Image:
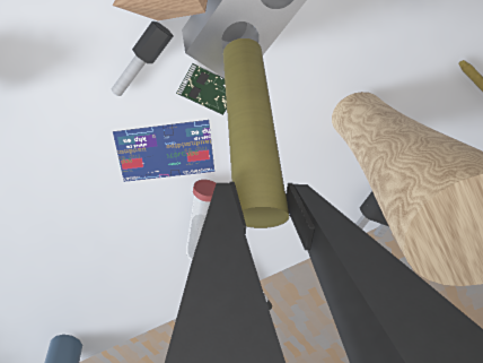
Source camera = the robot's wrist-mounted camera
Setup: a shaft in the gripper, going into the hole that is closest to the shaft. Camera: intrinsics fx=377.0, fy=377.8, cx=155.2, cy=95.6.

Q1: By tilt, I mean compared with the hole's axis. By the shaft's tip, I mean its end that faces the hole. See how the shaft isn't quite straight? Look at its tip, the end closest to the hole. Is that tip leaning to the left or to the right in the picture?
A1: Right
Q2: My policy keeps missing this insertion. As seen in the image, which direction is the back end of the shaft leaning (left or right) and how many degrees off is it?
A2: Left, 2 degrees
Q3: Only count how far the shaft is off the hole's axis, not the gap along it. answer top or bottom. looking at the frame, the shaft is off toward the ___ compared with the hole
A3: bottom
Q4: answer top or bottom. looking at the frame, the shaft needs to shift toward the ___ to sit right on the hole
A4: top
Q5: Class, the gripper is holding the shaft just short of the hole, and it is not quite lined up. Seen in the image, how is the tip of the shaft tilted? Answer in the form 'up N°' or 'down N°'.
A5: up 26°
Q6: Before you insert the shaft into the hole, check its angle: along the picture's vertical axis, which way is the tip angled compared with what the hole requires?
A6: Up
